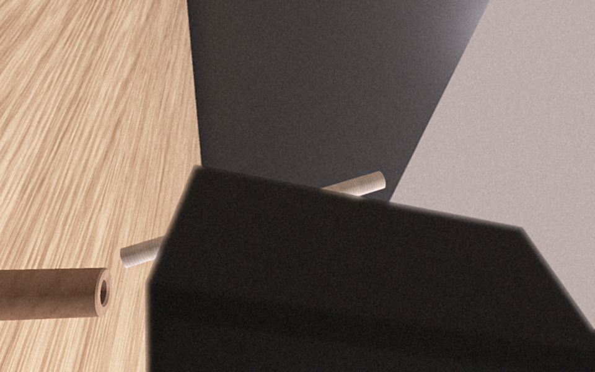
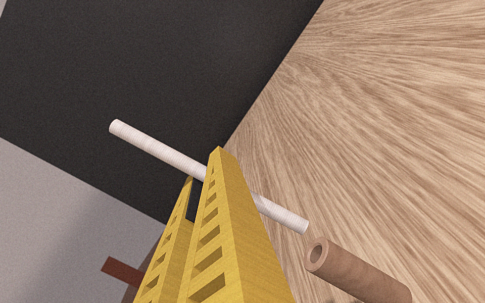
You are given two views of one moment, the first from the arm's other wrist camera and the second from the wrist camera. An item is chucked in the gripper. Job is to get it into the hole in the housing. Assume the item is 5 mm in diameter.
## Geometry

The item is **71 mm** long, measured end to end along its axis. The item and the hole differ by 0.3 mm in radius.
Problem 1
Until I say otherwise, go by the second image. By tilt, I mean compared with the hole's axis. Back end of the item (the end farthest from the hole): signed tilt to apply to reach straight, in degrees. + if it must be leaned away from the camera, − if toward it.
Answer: -17°
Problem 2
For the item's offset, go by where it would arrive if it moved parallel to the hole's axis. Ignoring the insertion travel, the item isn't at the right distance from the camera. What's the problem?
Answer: It's too far from the camera.
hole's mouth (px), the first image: (105, 291)
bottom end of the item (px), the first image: (123, 257)
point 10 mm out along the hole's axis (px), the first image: (151, 290)
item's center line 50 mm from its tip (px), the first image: (312, 200)
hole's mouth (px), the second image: (314, 253)
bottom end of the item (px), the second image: (305, 228)
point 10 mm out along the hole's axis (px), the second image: (286, 237)
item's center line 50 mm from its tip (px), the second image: (168, 154)
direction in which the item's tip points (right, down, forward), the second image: [0.88, 0.46, -0.08]
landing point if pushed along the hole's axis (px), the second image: (310, 230)
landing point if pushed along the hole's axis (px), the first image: (115, 258)
